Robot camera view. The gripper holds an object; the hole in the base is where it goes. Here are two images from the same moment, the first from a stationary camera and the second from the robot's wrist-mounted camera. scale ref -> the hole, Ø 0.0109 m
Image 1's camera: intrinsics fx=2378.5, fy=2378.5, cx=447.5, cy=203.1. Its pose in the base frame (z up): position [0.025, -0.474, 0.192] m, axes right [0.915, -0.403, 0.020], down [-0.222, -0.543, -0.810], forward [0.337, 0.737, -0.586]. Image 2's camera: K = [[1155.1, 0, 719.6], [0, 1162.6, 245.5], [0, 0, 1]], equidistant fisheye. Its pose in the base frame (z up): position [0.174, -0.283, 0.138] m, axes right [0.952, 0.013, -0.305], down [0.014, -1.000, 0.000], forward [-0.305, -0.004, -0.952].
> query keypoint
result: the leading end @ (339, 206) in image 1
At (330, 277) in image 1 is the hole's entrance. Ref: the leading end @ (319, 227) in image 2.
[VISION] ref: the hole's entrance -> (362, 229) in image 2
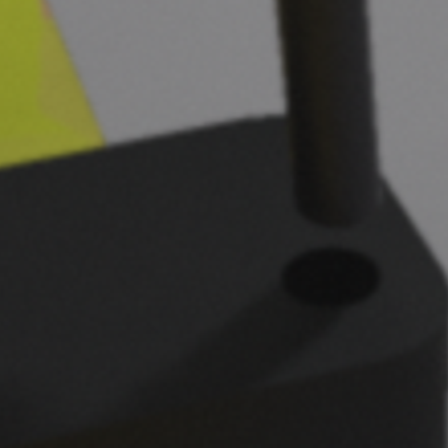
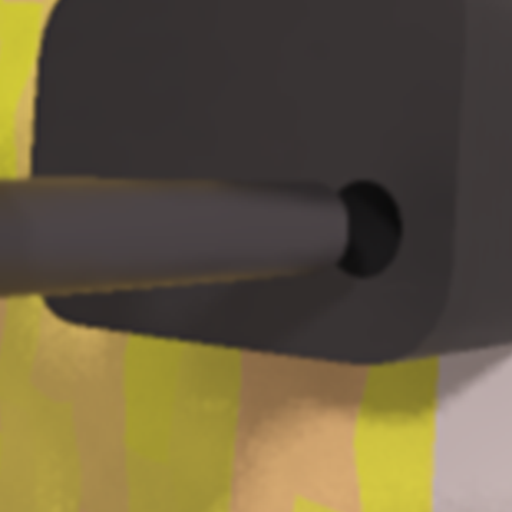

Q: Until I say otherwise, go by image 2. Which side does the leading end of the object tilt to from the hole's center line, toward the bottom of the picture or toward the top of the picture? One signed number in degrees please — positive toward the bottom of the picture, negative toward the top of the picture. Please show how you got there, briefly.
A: Leading end at (319, 227)
30 mm back along its center line: (88, 235)
If it were straight, that would be at (105, 222)
The difference has a component of 13.2 px toward the bottom of the picture
At about 12.18 px/mm, that's 13.2 / 12.18 = 1.1 mm
Its rear end leans asin(1.1 / 30) = 2° that way, so its leading end points toward the top of the picture
Answer: -2
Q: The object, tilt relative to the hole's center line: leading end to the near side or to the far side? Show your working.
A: Leading end at (319, 227)
30 mm back along its center line: (88, 235)
If it were straight, that would be at (105, 222)
The difference has a component of 17.9 px to the far side
At about 7.61 px/mm, that's 17.9 / 7.61 = 2.4 mm
Its rear end leans asin(2.4 / 30) = 5° that way, so its leading end points to the near side
Answer: Near side
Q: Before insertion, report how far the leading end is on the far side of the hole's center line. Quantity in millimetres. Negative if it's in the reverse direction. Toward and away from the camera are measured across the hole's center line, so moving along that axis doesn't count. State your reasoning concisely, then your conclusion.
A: Image 2: leading end at (319, 227), hole at (362, 229)
Image 1: leading end at (339, 206), hole at (330, 277)
Let g be the gap along the axis, d the offset away from image 2's camera, and s the offset downward in image 2
s ≈ -0.1 mm
In image 2 it looks 4.5 mm out along the axis: 0.58 g + 0.81 d = 4.5
In image 1 it looks 7.6 mm out along the axis: 0.79 g - 0.21 d - 0.57 s = 7.6
Solving: g = 9.3 mm, d = -1.1 mm
Answer: -1.1
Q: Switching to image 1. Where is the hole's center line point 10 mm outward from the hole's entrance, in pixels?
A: (330, 202)
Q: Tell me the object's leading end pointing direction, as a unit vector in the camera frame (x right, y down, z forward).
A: [0.04, 0.77, 0.64]
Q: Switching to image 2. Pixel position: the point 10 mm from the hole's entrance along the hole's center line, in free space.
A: (306, 227)
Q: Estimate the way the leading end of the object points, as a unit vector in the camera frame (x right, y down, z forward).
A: [0.38, -0.03, 0.92]
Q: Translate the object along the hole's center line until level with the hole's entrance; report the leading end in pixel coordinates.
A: (370, 228)
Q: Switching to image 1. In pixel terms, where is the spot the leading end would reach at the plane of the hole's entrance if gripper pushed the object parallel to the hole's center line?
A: (340, 274)
